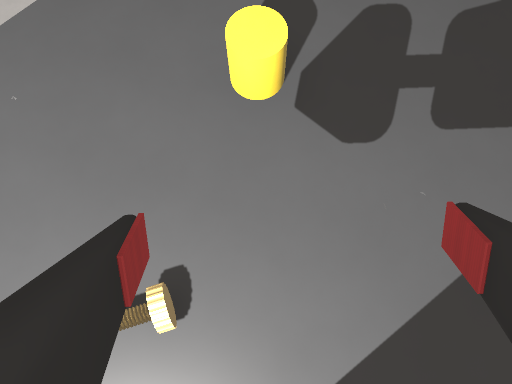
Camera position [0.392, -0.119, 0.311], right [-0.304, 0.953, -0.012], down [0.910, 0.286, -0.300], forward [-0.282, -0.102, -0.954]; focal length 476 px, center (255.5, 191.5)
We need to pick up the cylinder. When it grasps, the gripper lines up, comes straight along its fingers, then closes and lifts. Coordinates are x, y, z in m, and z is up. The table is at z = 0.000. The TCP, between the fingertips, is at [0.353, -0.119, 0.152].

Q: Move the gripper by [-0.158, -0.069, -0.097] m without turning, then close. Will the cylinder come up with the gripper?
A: No
